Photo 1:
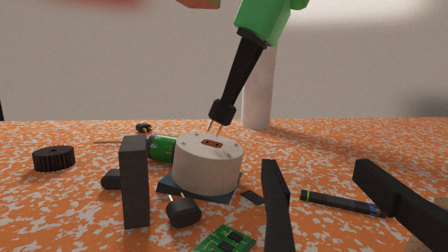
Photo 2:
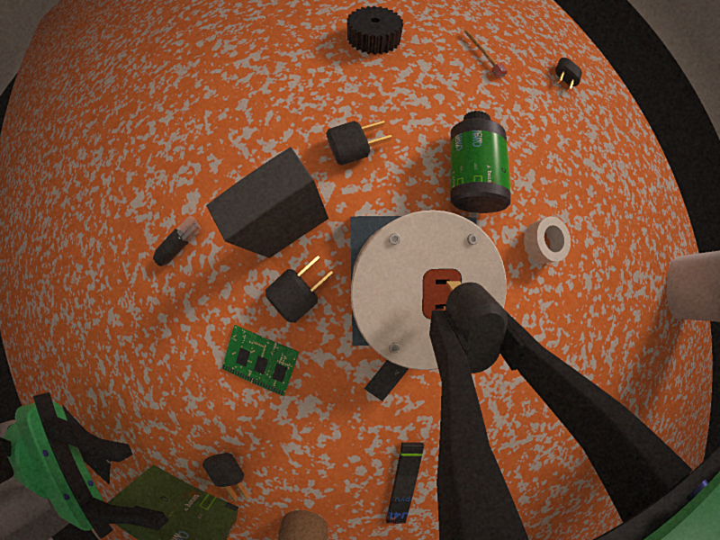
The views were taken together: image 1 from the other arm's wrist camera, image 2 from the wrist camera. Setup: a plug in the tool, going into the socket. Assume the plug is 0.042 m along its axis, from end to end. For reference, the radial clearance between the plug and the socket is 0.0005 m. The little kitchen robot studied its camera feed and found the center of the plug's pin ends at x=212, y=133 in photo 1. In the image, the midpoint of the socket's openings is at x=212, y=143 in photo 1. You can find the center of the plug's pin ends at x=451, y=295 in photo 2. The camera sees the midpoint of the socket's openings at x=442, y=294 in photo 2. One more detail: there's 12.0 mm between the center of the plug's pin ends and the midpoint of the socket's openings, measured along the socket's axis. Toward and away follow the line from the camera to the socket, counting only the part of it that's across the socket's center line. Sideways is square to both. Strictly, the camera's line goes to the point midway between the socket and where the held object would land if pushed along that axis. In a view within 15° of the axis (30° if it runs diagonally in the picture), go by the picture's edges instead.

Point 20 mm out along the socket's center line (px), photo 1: x=214, y=128
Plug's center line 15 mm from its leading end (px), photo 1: x=217, y=123
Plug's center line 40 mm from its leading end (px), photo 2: x=482, y=341
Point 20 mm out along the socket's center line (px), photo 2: x=455, y=302
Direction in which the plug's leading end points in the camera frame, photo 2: [0.00, -0.32, 0.95]
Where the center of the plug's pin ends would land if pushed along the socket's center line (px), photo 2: x=443, y=291
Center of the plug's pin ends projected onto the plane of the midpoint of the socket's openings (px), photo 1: x=211, y=142

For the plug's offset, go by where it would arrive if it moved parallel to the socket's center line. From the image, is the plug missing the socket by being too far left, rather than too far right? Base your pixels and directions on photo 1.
Yes

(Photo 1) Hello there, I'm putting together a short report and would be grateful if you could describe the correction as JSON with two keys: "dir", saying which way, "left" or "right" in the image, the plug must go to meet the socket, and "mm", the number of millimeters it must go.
{"dir": "right", "mm": 1.4}

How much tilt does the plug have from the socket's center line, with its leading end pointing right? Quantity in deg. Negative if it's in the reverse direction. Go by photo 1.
-13

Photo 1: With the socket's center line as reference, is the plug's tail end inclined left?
No

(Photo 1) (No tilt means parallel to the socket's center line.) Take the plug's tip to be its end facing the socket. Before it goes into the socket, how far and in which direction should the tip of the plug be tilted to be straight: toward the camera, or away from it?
4° toward the camera

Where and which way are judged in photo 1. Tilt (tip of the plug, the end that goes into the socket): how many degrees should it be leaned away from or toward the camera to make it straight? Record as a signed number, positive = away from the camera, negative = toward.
-4°
